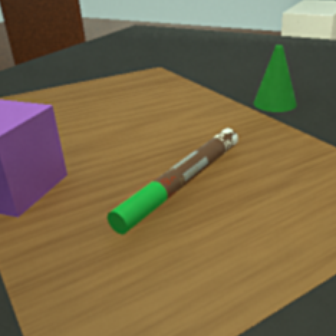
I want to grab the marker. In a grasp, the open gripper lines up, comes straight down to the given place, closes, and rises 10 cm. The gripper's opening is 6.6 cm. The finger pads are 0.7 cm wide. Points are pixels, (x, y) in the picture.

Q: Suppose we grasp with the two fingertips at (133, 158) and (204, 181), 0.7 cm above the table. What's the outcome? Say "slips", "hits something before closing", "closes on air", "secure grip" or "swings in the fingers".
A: secure grip
